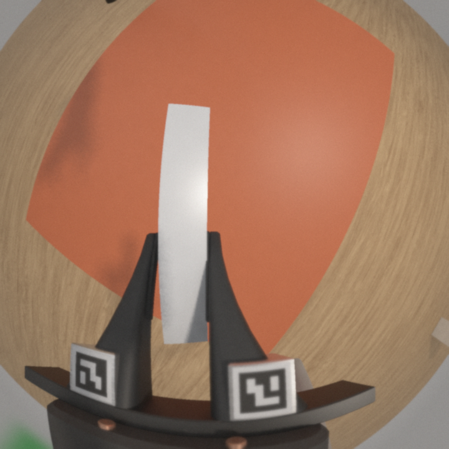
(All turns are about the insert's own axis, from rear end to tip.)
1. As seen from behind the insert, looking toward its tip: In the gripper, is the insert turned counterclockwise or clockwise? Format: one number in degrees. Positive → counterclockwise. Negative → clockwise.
-16
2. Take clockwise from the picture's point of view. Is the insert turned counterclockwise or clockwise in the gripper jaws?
clockwise
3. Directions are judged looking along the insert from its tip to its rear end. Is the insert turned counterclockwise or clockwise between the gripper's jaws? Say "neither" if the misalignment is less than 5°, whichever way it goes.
counterclockwise
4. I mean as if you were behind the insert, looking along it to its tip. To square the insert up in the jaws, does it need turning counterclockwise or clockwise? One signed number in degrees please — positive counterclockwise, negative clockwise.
+16
